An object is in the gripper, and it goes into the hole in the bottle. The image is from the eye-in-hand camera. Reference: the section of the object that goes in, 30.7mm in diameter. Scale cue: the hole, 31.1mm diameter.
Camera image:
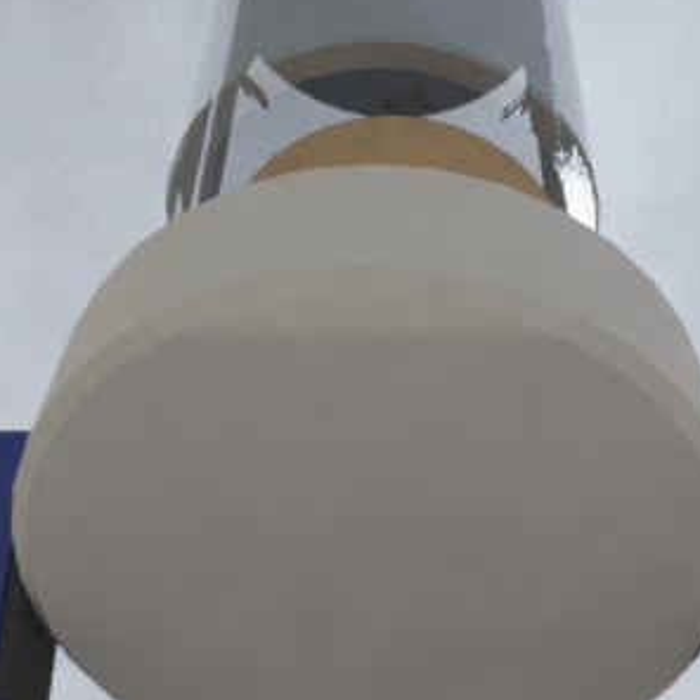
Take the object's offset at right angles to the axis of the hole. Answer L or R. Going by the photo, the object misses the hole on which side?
R

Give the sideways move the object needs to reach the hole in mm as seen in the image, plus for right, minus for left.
-1 mm

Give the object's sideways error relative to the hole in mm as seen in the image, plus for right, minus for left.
+1 mm

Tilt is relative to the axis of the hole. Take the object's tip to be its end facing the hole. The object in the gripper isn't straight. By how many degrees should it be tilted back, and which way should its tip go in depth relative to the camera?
8°, tip toward the camera
